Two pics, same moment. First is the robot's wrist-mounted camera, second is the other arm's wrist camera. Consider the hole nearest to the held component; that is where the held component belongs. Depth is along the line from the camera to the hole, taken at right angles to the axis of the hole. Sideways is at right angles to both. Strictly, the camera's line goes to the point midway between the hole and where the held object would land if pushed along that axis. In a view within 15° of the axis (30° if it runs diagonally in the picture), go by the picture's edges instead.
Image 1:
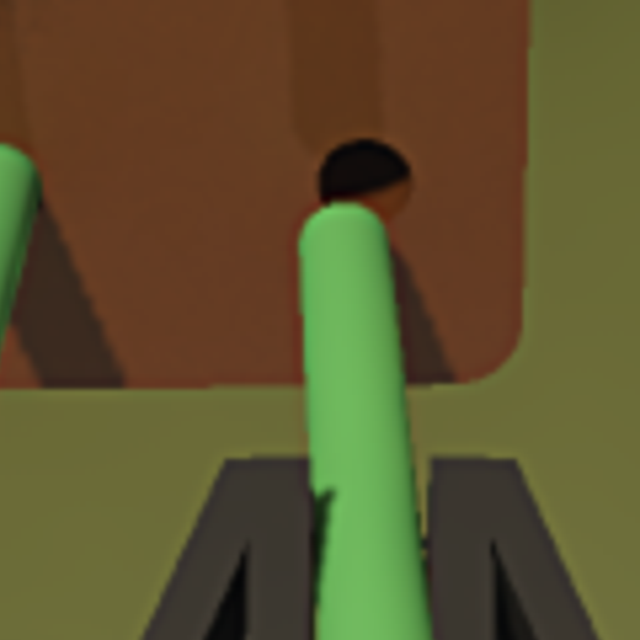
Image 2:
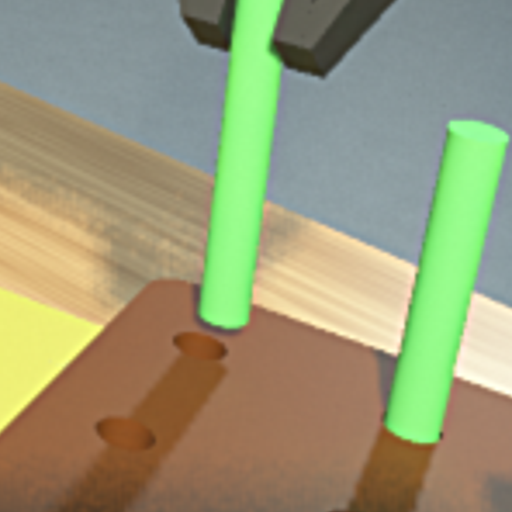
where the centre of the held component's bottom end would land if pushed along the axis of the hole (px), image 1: (344, 220)
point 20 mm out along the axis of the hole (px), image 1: (363, 368)
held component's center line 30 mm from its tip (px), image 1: (368, 546)
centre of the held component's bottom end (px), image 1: (344, 245)
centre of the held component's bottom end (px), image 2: (223, 314)
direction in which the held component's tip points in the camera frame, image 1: [-0.04, -0.54, 0.84]
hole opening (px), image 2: (200, 346)
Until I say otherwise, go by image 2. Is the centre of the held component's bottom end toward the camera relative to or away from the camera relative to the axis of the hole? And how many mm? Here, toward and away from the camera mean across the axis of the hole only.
away, 1.8 mm
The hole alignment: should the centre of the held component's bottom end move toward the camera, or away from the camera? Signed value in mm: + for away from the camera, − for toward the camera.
-1.8
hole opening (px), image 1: (364, 183)
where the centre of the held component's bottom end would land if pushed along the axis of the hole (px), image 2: (218, 341)
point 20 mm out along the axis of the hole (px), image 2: (234, 157)
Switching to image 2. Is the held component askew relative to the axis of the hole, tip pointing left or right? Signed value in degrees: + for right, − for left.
3
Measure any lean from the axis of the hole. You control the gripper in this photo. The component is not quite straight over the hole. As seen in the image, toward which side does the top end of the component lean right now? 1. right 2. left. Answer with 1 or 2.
2
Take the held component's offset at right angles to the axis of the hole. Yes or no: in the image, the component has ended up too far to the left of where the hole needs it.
No
